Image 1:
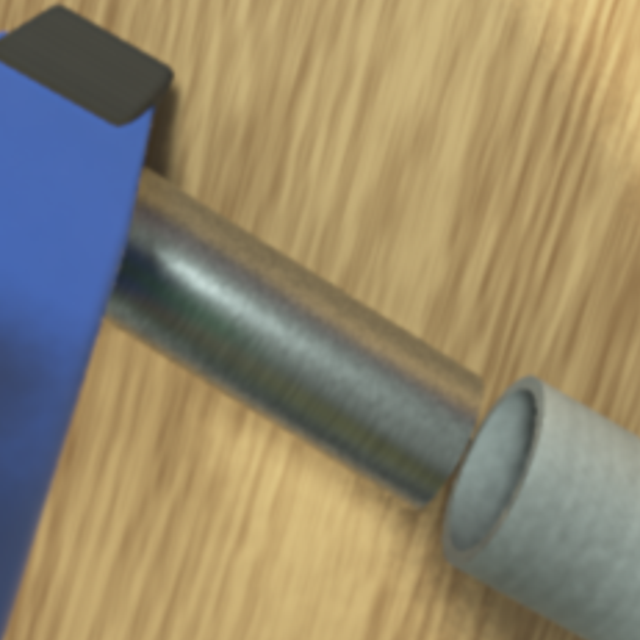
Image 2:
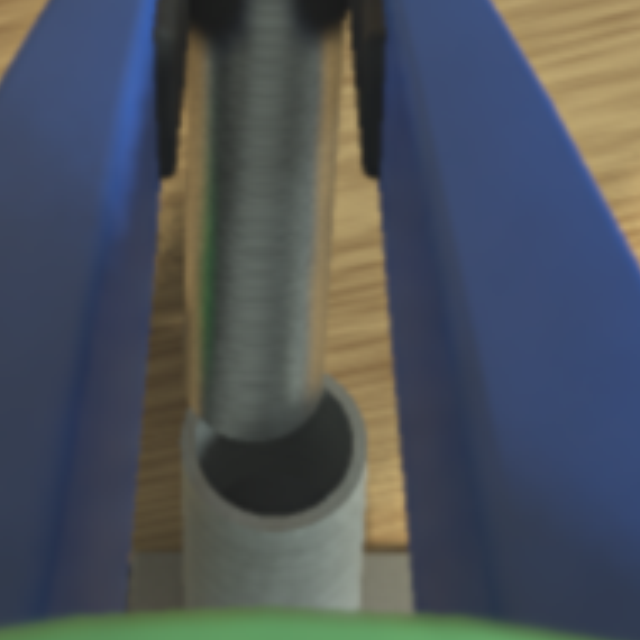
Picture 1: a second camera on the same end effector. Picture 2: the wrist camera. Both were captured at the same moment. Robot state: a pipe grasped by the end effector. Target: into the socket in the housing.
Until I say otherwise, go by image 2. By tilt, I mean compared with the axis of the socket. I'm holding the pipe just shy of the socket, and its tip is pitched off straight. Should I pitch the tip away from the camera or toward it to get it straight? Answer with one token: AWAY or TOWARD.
AWAY
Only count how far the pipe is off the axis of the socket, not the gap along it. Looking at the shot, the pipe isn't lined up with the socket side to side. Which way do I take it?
Right
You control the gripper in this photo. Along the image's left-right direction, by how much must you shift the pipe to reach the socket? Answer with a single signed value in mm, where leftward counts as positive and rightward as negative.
-3 mm
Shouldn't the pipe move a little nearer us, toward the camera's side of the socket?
Yes
